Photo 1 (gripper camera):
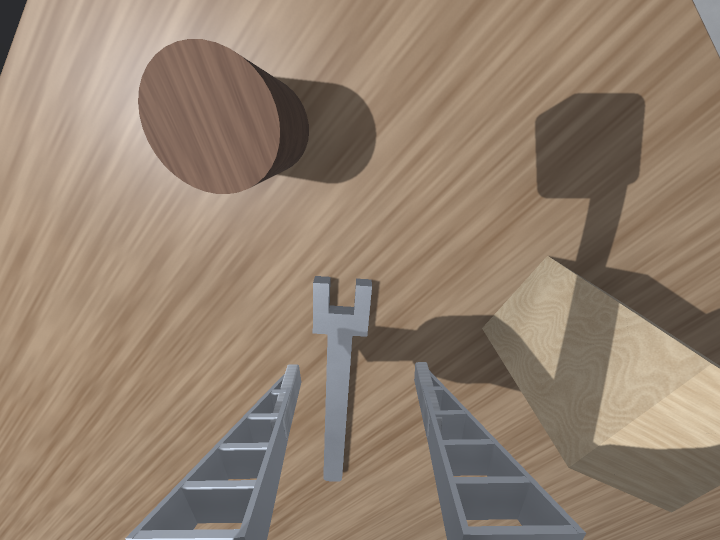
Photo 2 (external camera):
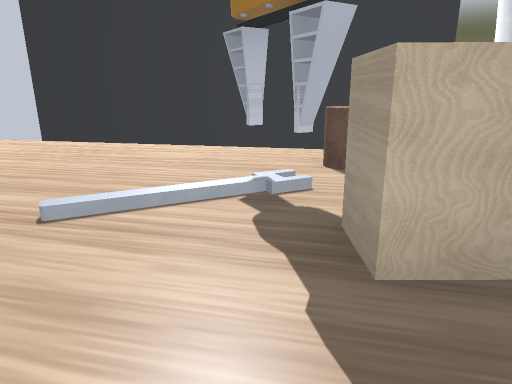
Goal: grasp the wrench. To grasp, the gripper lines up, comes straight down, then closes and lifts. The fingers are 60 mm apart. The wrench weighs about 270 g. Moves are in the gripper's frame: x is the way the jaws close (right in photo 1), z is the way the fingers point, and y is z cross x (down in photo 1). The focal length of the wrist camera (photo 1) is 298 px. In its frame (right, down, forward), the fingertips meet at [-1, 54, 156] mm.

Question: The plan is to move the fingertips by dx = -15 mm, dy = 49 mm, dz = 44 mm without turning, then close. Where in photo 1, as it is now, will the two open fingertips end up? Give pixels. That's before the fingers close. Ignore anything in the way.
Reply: [297, 381] and [379, 379]

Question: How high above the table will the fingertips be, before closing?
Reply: 6 mm

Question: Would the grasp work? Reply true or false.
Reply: true

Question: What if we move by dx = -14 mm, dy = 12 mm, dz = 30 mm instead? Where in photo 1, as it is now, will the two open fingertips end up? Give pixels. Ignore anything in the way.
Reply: [289, 354] and [384, 352]

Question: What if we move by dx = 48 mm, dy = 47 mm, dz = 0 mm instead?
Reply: [390, 432] and [492, 430]

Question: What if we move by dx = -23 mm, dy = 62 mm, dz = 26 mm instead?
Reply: [284, 415] and [370, 413]

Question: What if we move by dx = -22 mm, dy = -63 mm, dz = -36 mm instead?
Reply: [194, 308] and [376, 304]
